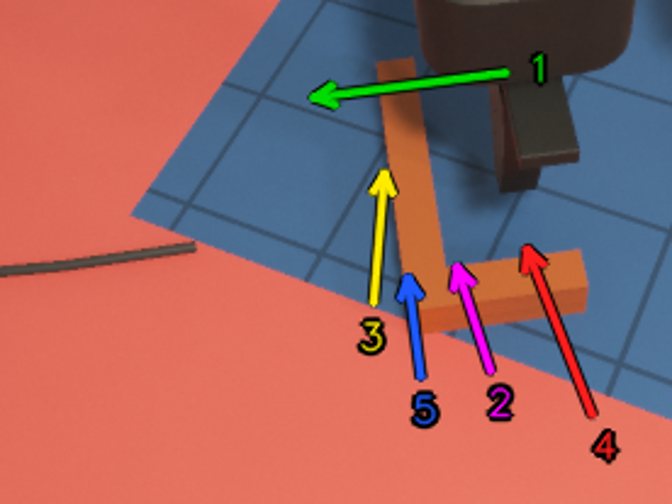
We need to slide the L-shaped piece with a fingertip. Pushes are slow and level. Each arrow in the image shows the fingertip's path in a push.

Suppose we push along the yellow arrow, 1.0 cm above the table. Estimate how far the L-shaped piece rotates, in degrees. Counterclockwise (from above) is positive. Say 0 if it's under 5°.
0
